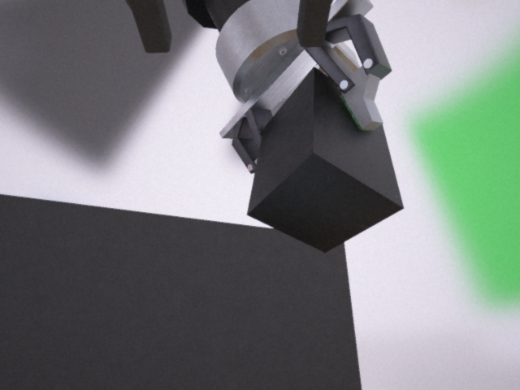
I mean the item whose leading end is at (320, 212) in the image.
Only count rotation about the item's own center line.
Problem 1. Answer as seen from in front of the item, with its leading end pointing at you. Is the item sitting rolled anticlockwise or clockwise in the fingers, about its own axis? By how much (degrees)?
Anticlockwise, 6°
